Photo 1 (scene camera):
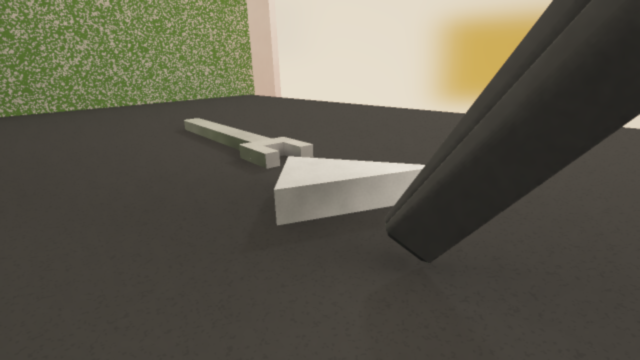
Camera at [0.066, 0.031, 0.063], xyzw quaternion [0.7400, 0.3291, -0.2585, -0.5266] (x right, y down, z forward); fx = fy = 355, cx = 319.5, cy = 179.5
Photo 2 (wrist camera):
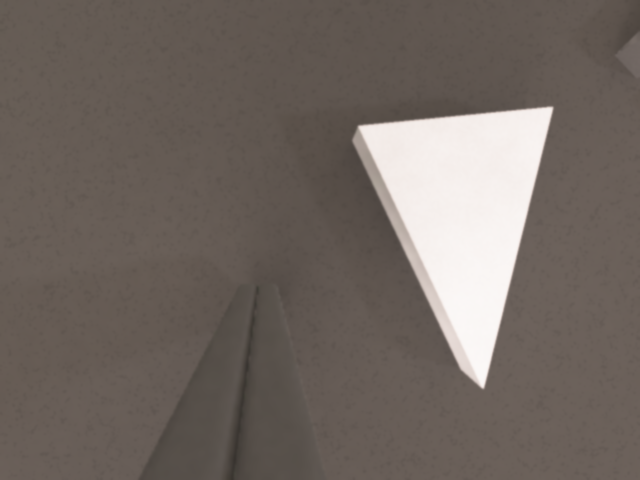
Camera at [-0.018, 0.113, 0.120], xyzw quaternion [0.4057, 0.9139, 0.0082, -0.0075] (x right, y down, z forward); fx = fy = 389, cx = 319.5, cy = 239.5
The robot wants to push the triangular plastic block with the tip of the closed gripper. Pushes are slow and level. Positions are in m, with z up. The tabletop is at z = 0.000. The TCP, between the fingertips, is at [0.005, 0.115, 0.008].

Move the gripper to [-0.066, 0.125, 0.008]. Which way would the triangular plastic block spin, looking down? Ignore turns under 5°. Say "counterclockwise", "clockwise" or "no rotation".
clockwise

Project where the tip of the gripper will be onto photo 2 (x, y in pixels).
[453, 140]

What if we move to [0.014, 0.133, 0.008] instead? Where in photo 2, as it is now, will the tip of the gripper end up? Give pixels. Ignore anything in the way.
[288, 366]

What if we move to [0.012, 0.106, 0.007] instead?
[224, 300]

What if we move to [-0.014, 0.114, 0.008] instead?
[303, 248]
